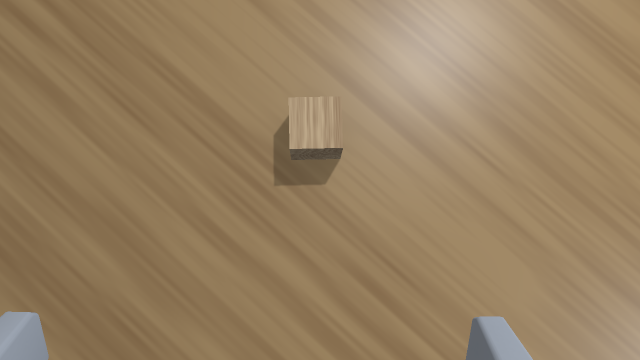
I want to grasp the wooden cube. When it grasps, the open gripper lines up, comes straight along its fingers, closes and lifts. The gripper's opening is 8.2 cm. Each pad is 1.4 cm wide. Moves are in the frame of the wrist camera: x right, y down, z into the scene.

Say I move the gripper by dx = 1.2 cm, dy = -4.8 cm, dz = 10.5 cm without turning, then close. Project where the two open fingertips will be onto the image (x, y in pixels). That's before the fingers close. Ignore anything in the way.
(211, 132) and (427, 135)

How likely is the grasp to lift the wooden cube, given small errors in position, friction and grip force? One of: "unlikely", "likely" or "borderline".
borderline
